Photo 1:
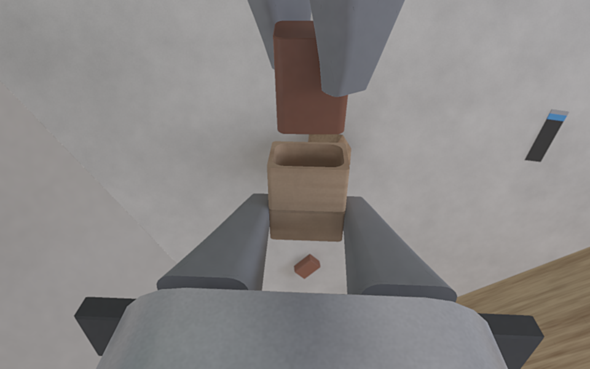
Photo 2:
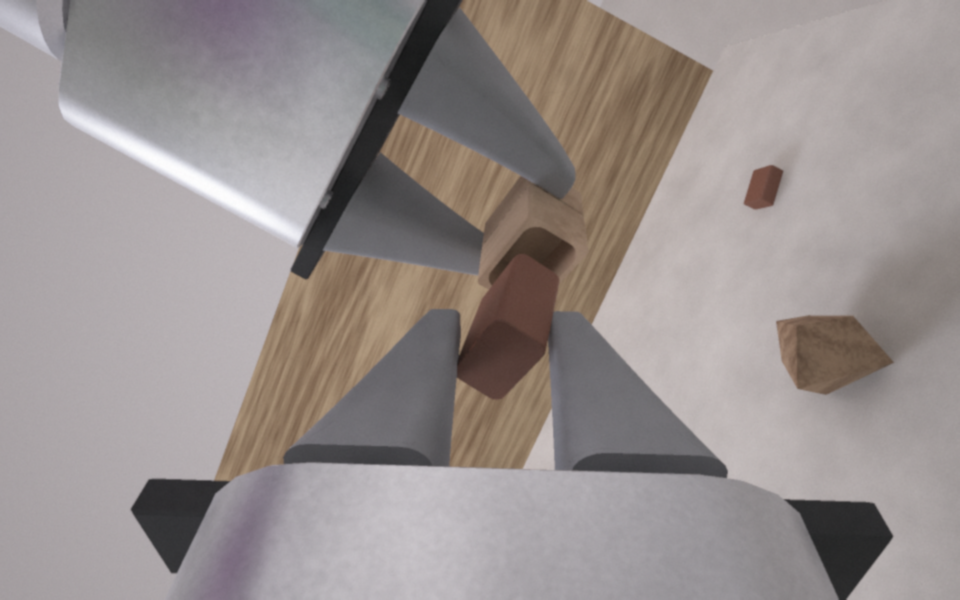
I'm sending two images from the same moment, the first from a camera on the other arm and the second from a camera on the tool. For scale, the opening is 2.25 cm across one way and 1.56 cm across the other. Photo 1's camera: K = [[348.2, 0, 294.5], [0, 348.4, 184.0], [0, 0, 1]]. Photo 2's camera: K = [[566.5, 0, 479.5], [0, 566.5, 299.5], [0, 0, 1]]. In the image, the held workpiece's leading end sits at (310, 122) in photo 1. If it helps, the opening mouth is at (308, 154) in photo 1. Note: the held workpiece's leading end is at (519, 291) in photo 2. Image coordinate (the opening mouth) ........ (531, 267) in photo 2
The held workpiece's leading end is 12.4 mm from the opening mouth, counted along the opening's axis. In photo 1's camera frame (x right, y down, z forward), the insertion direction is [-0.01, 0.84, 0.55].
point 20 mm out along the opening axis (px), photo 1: (310, 93)
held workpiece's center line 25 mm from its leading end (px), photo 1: (313, 36)
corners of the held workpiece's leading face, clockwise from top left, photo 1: (279, 111), (341, 111), (345, 135), (276, 134)
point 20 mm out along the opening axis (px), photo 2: (531, 317)
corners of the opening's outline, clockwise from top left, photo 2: (532, 221), (583, 251), (530, 307), (482, 281)
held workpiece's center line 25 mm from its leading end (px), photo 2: (499, 356)
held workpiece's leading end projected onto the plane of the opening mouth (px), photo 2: (520, 261)
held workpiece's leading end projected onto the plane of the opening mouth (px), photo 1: (309, 159)

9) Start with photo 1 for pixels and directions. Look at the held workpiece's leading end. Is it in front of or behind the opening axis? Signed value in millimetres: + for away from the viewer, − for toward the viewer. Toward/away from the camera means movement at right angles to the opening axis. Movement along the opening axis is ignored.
-3

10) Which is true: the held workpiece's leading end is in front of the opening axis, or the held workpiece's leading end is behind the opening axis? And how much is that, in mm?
in front, 3 mm

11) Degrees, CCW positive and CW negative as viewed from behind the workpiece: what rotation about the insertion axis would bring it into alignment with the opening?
-2°

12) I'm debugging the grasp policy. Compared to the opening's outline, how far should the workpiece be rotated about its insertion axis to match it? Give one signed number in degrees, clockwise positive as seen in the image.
2°

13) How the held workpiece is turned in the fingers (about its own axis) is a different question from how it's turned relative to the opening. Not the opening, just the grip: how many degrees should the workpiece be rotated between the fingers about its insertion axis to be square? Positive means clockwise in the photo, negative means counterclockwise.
-32°

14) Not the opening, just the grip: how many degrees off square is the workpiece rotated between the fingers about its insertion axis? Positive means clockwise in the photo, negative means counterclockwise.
32°

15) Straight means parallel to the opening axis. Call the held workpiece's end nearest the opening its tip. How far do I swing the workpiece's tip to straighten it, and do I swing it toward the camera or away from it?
10°, toward the camera
